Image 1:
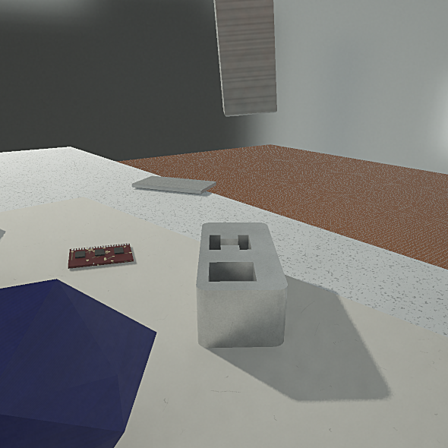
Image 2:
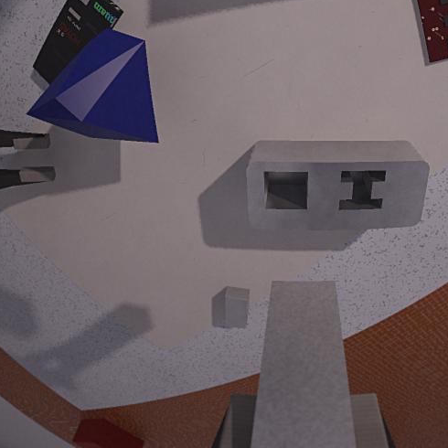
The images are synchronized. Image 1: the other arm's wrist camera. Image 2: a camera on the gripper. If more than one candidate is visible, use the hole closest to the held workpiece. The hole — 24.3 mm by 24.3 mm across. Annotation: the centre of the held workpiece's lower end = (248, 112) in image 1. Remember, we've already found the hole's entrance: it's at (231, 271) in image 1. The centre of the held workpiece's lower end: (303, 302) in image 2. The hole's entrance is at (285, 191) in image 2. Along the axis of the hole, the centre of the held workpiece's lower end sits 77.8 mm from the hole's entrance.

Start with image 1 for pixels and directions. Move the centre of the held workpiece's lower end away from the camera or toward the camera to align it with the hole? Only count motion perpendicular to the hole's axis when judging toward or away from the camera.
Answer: Toward

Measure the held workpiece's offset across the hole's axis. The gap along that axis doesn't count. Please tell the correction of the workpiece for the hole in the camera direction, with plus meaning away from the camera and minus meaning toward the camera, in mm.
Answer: -8.8 mm

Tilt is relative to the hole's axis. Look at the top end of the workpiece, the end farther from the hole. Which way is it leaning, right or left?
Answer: Left

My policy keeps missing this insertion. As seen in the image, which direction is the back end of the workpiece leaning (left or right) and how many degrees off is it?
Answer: Left, 5 degrees

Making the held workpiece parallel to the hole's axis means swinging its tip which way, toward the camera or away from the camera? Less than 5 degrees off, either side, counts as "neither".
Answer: neither

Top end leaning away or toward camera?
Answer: toward
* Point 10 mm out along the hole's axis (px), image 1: (232, 253)
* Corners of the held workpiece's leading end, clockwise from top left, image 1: (224, 111), (269, 108), (275, 112), (226, 116)
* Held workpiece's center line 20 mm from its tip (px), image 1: (245, 64)
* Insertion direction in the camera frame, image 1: [-0.02, 0.91, 0.42]
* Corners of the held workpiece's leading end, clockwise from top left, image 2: (273, 280), (333, 280), (331, 321), (275, 321)
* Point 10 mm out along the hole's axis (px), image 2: (285, 200)
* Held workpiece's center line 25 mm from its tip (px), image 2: (303, 349)
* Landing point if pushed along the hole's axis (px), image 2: (300, 203)
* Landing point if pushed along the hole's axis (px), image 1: (245, 264)

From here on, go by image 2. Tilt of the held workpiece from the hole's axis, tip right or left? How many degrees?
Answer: 1 degree right

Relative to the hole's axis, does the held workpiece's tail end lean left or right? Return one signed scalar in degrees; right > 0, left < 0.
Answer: -1
